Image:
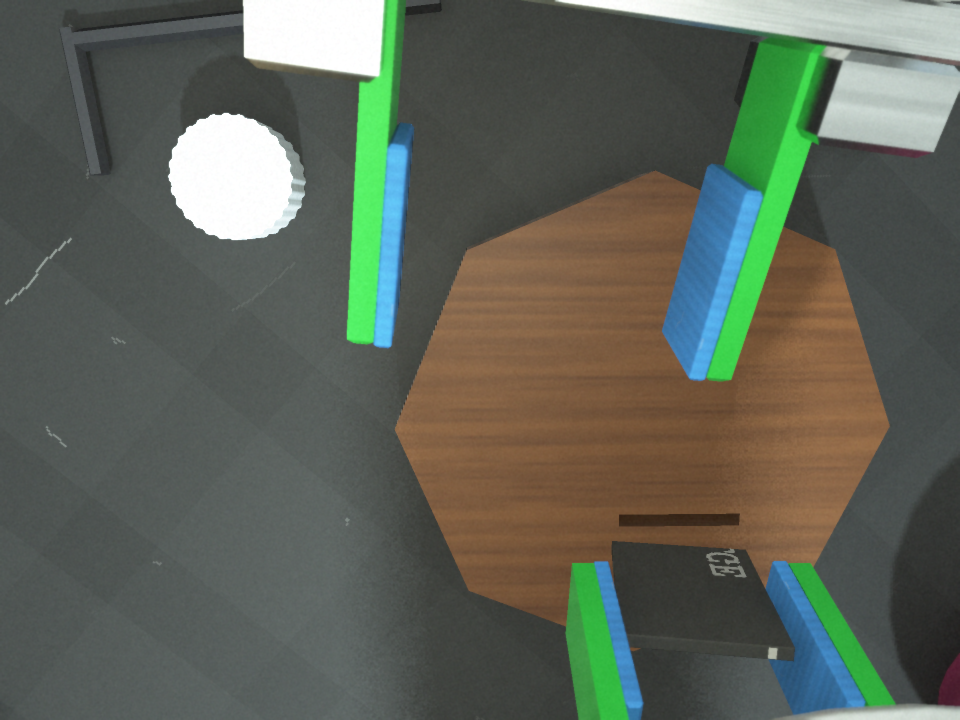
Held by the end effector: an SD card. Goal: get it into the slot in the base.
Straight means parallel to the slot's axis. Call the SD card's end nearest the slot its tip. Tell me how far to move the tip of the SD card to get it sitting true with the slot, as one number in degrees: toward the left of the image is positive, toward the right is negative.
9°
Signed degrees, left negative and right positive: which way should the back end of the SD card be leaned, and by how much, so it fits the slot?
+9°
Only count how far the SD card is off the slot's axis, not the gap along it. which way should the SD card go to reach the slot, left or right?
right
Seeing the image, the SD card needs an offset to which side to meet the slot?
The right
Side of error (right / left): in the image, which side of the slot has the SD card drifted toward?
Left
